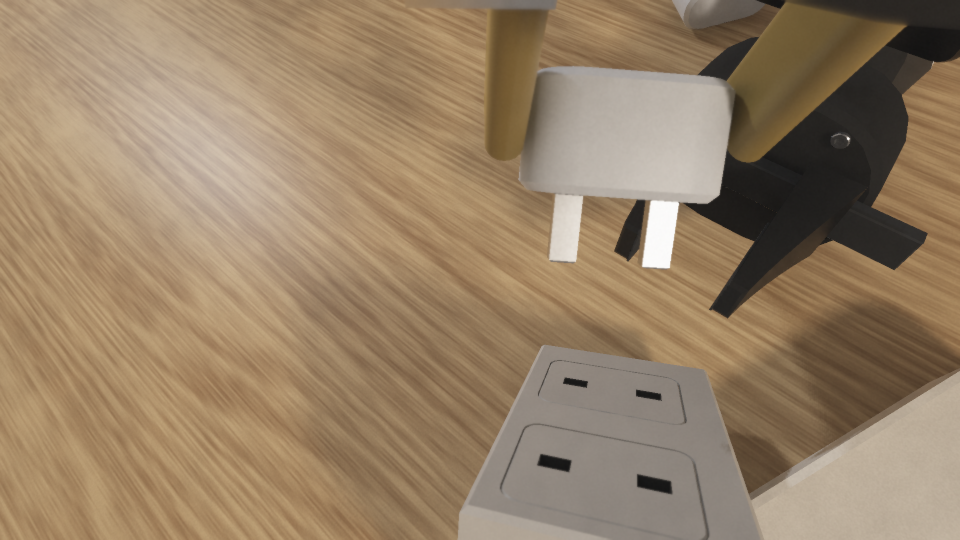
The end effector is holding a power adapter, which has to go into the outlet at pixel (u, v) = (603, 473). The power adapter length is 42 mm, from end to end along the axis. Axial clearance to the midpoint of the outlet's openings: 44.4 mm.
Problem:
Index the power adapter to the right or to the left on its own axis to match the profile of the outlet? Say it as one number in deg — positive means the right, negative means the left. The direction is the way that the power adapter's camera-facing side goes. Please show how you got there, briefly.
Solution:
Across its leading end, its midline runs from (547, 260) to (665, 268)
Matched to the outlet, that would run from (547, 257) to (669, 271)
So it's rolled about 17° to the right
Answer: -17

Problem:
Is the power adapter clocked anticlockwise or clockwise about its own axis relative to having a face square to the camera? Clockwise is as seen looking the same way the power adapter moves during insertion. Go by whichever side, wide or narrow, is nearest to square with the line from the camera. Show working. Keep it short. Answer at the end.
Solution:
Across its leading end, its midline runs from (547, 260) to (665, 268)
Square to the camera, that would run from (547, 257) to (669, 271)
So it's rolled about 15° anticlockwise
Answer: Anticlockwise

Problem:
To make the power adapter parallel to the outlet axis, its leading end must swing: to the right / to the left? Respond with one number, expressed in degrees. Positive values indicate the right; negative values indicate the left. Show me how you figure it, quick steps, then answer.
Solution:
Leading end at (607, 264)
30 mm back along its center line: (622, 134)
If it were straight, that would be at (622, 134)
The difference has a component of 0.3 px to the right
At about 4.57 px/mm, that's 0.3 / 4.57 = 0.1 mm
Its rear end leans asin(0.1 / 30) = 0° that way
Answer: 0

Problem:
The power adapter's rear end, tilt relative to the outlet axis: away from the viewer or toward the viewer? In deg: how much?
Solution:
2 degrees away

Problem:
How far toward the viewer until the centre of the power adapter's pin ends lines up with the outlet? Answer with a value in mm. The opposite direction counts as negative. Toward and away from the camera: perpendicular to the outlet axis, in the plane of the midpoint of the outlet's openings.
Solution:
16.1

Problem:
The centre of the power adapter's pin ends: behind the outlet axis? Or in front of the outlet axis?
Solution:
Behind

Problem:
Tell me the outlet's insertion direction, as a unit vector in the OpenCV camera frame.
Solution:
[-0.06, 0.97, 0.22]

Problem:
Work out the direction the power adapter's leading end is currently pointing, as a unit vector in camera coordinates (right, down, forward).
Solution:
[-0.07, 0.98, 0.20]

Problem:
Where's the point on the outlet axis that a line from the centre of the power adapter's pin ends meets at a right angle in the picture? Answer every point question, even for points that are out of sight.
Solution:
(627, 281)

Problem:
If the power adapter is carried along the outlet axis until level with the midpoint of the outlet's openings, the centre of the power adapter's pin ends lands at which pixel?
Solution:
(587, 433)
